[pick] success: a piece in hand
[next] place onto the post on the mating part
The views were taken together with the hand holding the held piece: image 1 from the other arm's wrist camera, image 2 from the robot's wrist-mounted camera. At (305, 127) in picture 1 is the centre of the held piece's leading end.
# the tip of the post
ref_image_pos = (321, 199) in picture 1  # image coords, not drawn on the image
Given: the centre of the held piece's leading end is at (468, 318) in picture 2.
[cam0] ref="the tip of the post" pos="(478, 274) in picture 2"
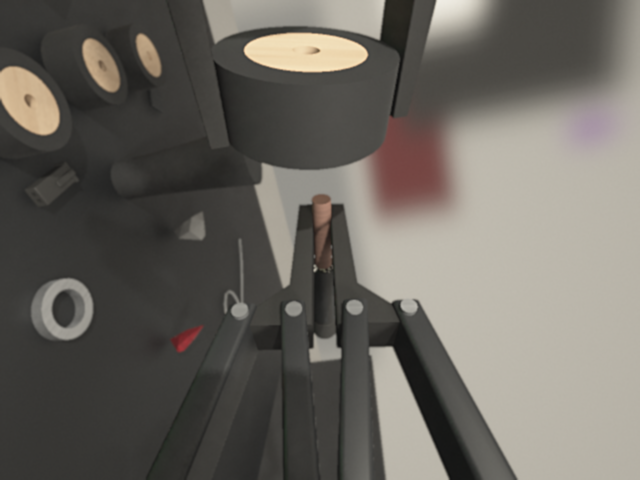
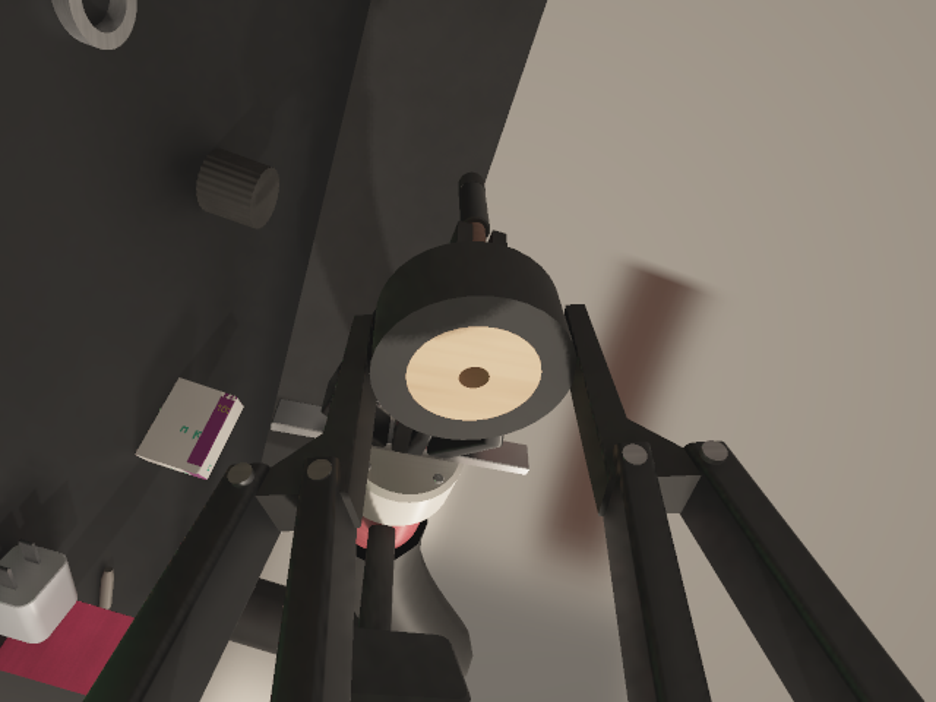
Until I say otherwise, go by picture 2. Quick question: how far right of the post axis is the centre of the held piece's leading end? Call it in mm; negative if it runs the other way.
-3.9
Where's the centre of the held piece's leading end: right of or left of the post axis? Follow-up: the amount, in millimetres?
Left, 3.9 mm
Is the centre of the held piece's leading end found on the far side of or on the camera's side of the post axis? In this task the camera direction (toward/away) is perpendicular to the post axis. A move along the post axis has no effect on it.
Camera's side
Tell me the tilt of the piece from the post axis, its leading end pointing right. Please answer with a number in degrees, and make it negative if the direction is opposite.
-1.8
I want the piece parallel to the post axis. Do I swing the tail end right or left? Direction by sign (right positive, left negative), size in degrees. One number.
-1.8
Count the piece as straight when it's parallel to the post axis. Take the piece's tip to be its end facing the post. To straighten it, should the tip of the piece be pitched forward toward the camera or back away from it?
The tip should be pitched back away from the camera.
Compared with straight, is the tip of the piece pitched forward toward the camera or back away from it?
The tip is pitched forward toward the camera.
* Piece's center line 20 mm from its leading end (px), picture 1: (306, 57)
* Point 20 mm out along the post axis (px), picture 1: (319, 146)
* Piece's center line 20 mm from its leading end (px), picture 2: (473, 372)
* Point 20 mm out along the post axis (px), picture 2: (481, 310)
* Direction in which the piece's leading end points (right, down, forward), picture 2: [-0.06, -0.69, 0.72]
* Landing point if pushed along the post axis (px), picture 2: (466, 270)
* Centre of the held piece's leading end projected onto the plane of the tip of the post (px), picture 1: (309, 198)
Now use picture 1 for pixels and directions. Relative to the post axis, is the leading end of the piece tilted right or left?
Left
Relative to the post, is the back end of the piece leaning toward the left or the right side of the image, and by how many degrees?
Toward the right side, 3.5 degrees
